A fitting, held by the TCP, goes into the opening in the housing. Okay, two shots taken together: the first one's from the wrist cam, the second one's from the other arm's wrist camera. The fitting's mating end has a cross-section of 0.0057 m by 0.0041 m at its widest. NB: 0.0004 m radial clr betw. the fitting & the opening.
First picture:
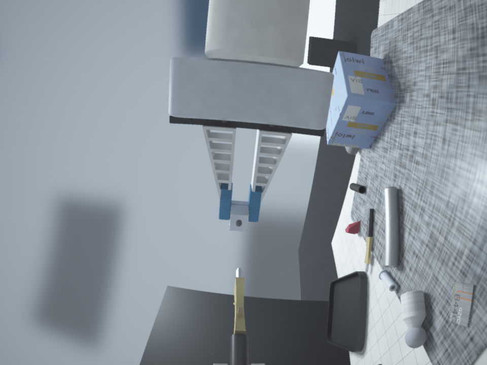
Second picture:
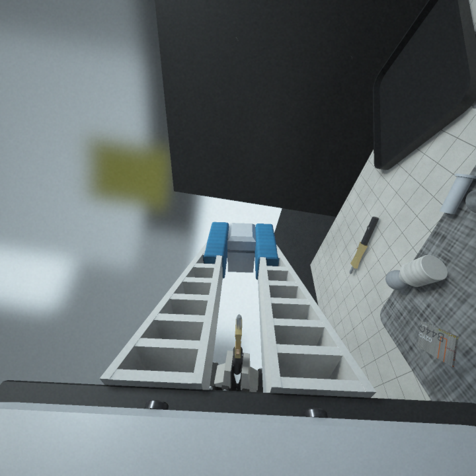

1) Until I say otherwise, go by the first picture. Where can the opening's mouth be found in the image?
(238, 223)
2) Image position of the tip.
(239, 269)
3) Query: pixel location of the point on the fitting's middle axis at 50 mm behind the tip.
(239, 335)
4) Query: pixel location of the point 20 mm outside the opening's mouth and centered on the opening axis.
(238, 238)
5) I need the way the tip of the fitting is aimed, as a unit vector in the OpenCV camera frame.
[0.00, -0.44, 0.90]
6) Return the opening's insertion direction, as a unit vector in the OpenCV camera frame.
[0.00, -0.44, 0.90]
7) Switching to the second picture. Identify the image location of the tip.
(239, 316)
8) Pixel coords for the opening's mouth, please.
(240, 263)
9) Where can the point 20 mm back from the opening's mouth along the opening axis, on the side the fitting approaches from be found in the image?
(240, 285)
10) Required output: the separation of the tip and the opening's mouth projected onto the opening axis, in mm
53.3 mm
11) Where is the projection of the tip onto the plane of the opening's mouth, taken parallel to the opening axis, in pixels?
(241, 263)
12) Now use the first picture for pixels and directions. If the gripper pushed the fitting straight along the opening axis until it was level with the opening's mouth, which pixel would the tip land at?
(239, 223)
